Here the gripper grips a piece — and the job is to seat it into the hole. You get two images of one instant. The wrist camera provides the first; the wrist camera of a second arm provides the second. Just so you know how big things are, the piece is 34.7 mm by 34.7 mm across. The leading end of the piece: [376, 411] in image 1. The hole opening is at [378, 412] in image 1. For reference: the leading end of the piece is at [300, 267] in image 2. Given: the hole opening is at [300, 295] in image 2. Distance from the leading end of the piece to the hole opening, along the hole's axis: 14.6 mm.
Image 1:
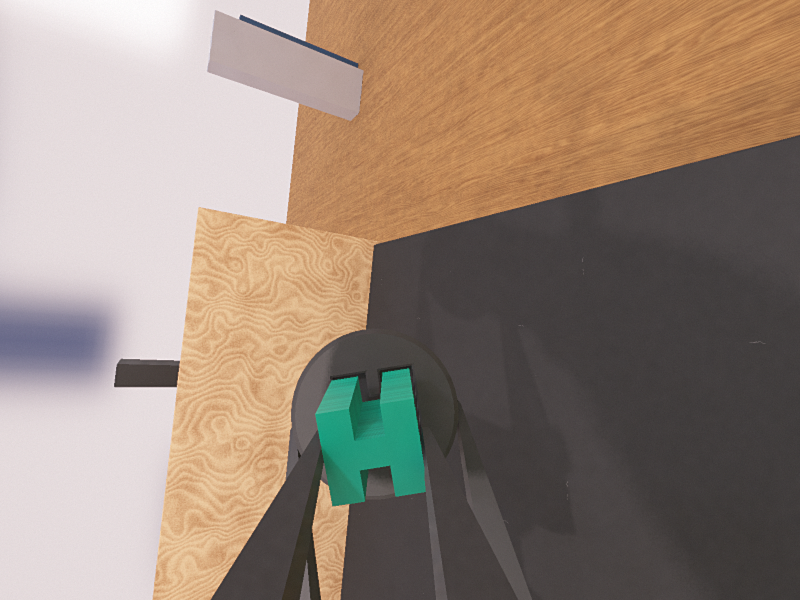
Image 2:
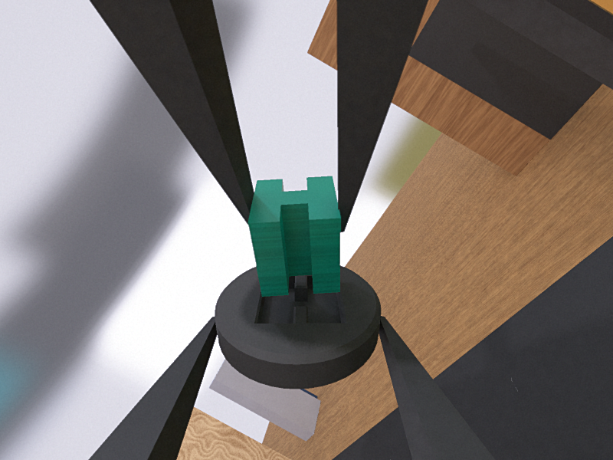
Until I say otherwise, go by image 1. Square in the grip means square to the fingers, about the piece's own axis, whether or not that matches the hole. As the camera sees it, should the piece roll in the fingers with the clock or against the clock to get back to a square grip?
with the clock

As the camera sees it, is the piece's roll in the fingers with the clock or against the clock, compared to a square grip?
against the clock

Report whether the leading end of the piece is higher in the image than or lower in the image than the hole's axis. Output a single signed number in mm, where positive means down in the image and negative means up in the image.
-2.4

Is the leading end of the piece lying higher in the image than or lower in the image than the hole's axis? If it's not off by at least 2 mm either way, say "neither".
higher

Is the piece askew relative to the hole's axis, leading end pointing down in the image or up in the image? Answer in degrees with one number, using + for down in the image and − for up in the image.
-12

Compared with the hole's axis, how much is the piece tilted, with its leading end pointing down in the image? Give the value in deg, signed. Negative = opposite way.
-12
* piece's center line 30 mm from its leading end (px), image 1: [373, 441]
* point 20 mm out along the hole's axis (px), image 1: [377, 419]
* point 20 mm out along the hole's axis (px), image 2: [300, 260]
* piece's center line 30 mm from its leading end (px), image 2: [296, 216]
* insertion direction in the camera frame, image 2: [0.00, 0.91, 0.41]
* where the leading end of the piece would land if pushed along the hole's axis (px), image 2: [300, 292]
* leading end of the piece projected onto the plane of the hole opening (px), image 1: [377, 407]

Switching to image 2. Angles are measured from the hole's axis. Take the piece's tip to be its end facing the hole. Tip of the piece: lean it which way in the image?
Left

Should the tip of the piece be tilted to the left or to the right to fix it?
The tip should be tilted to the left.
